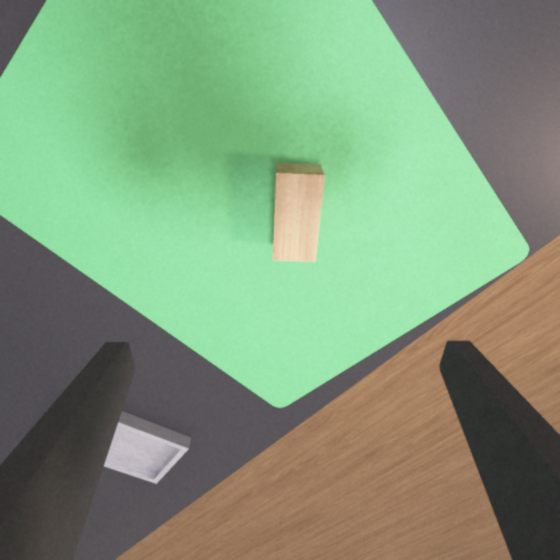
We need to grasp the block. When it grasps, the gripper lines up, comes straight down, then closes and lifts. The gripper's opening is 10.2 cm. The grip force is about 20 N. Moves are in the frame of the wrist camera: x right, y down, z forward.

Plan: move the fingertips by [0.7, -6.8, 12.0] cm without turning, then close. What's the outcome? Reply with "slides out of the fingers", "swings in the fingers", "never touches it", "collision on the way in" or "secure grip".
secure grip
